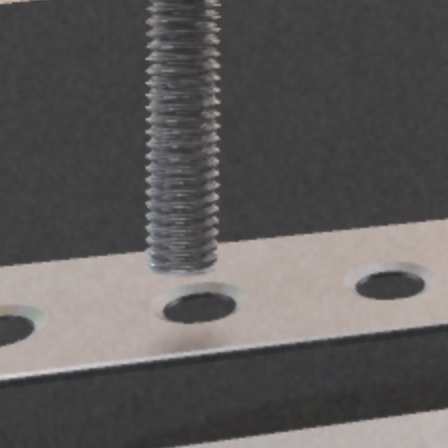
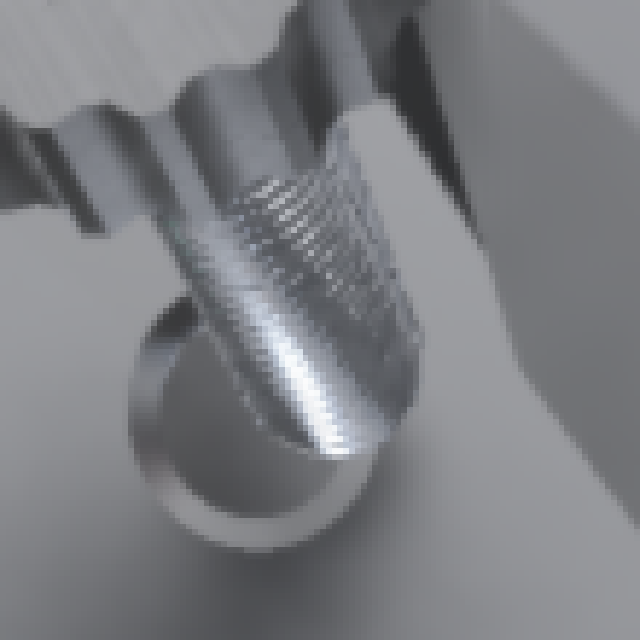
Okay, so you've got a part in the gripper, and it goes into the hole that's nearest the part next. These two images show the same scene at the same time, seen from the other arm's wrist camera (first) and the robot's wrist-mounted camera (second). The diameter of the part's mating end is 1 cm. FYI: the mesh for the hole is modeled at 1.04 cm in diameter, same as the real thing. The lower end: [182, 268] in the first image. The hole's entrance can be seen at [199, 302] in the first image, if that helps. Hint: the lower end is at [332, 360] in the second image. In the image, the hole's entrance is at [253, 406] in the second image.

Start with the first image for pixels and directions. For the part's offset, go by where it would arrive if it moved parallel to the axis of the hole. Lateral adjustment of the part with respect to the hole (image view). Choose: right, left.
Right
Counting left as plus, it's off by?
1.9 mm
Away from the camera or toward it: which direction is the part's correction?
Away from the camera.
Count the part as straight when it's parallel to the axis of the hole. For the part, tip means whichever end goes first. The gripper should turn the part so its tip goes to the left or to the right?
So the tip goes to the right.
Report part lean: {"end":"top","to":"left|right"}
{"end":"top","to":"right"}
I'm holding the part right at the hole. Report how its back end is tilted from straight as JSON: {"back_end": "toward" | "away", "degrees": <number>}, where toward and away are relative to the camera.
{"back_end": "away", "degrees": 9}
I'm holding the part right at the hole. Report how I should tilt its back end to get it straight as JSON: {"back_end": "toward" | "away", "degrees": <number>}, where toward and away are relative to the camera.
{"back_end": "toward", "degrees": 9}
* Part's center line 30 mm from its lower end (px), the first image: [183, 53]
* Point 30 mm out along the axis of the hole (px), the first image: [182, 101]
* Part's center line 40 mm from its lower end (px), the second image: [187, 31]
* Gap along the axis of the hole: 7.0 mm
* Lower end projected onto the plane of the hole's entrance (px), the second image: [329, 406]
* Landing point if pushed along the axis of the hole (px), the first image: [186, 314]
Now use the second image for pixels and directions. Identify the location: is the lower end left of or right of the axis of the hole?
Right
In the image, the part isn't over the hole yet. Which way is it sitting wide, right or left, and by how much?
Right, 4.1 mm
